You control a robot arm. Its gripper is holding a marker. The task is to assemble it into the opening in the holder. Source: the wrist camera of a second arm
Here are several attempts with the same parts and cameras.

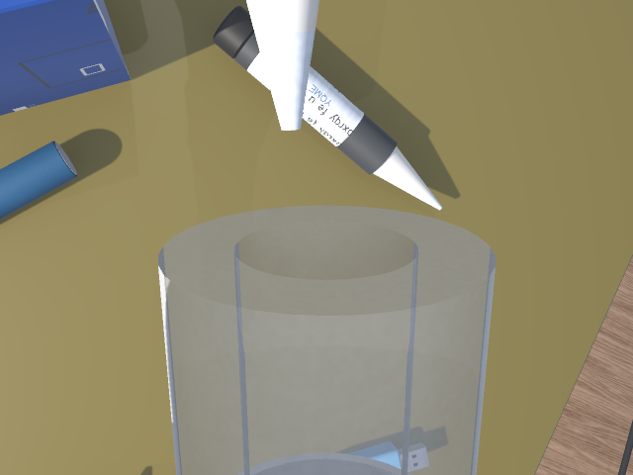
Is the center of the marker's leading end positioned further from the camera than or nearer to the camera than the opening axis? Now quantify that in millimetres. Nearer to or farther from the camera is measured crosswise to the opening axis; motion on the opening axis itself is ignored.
Nearer, 2 mm
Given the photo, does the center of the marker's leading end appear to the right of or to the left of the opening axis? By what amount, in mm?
Left, 3 mm
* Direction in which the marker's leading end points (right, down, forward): [0.05, 0.95, 0.29]

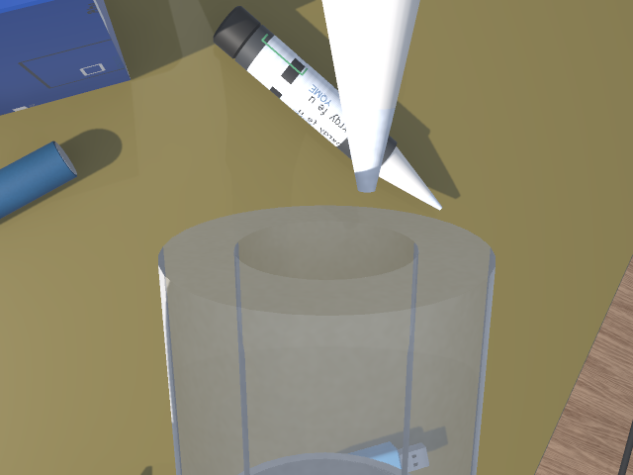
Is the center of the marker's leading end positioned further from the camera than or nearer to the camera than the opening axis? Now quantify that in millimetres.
Further, 2 mm
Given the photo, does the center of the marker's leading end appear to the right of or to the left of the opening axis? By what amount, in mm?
Right, 4 mm
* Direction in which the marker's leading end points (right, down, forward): [0.00, 0.95, 0.30]

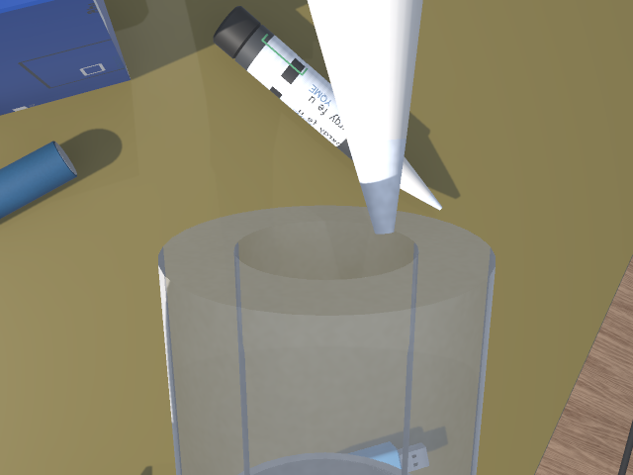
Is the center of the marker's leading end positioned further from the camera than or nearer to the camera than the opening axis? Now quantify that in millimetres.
Nearer, 4 mm
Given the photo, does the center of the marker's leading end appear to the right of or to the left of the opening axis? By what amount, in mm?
Right, 5 mm
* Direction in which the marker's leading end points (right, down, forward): [0.09, 0.99, 0.13]

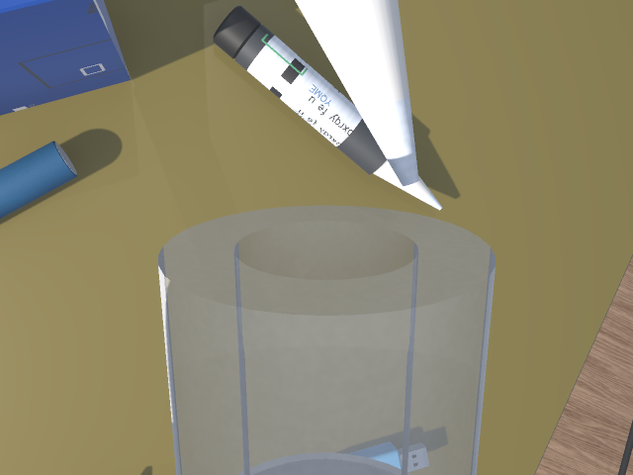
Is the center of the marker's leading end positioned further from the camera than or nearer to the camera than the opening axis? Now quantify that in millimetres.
Further, 4 mm
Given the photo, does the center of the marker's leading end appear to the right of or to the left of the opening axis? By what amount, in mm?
Right, 8 mm
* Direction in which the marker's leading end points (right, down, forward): [0.34, 0.93, 0.14]

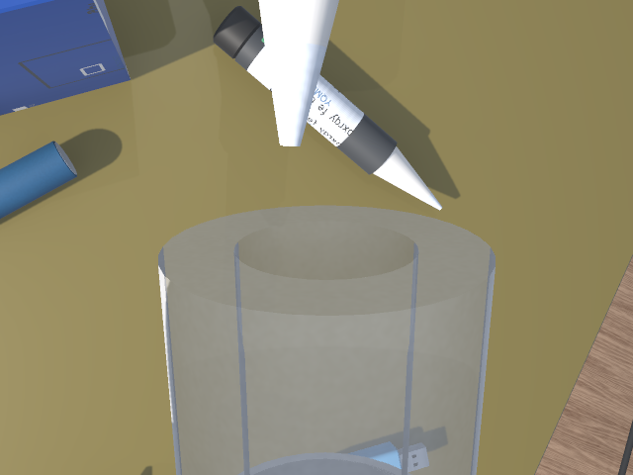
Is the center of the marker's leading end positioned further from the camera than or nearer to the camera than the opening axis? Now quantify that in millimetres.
Nearer, 5 mm
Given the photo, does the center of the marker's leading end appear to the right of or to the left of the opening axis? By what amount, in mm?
Left, 3 mm
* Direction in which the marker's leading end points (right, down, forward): [-0.07, 0.98, 0.18]

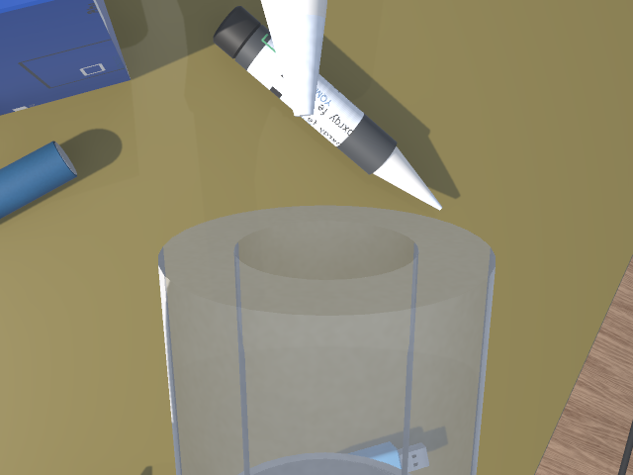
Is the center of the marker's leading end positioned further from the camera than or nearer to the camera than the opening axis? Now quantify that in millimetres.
Nearer, 1 mm
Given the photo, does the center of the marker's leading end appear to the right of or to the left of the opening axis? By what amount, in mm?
Left, 2 mm
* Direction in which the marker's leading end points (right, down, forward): [0.08, 0.99, 0.11]
